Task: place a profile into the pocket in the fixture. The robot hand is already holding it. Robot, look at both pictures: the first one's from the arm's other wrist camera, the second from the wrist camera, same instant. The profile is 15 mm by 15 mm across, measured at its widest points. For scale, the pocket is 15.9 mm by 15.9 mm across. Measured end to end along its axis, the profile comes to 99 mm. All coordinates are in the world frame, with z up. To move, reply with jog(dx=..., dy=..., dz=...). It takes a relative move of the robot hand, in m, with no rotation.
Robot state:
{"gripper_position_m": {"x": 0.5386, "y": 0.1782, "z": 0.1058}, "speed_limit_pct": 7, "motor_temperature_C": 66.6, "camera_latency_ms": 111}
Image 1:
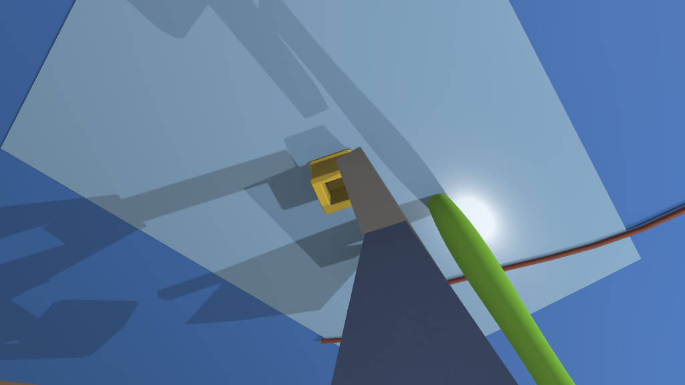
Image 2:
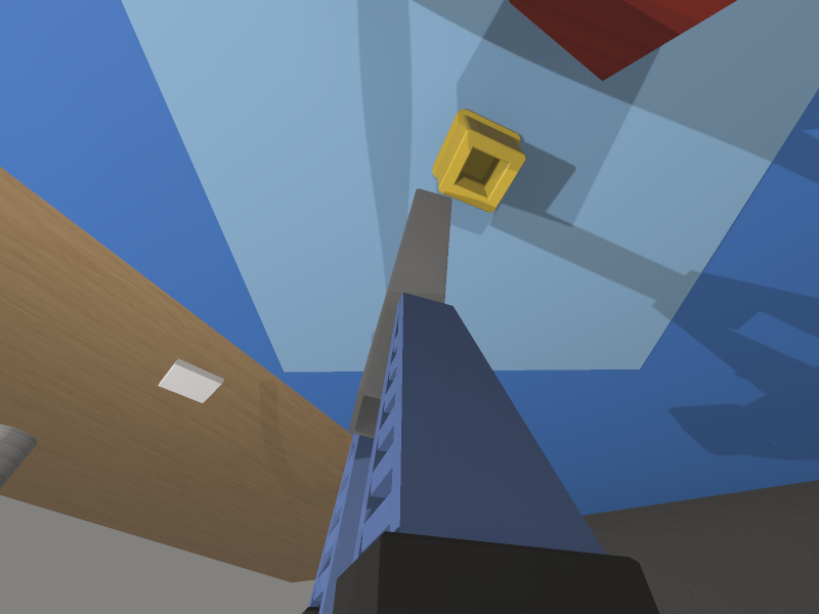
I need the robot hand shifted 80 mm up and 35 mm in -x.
jog(dx=-0.0350, dy=0.0000, dz=0.0800)
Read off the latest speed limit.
7%
